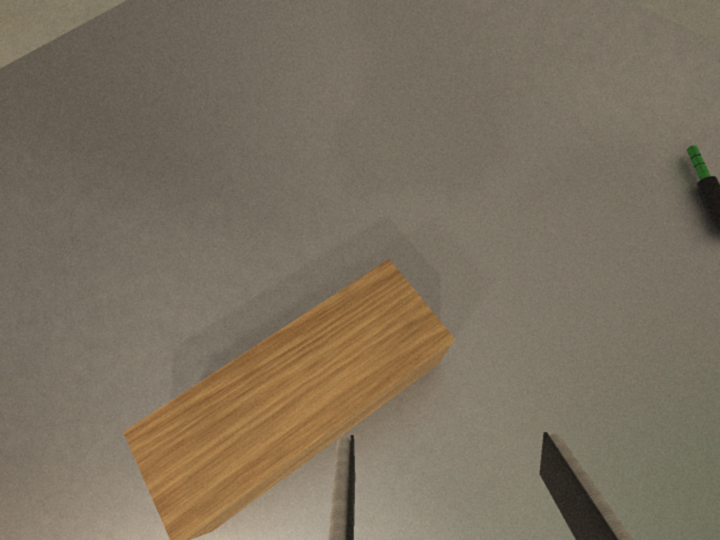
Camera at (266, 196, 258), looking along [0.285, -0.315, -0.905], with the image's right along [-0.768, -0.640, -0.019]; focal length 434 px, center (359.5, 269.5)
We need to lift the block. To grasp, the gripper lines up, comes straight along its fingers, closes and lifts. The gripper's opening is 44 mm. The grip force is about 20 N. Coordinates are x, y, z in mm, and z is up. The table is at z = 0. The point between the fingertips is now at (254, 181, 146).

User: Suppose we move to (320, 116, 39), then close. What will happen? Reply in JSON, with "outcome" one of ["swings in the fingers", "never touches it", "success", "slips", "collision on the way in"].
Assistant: {"outcome": "collision on the way in"}

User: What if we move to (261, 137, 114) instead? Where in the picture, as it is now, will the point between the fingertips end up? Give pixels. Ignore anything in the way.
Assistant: (489, 336)

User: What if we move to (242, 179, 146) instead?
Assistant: (495, 488)

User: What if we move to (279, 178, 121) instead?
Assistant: (373, 393)
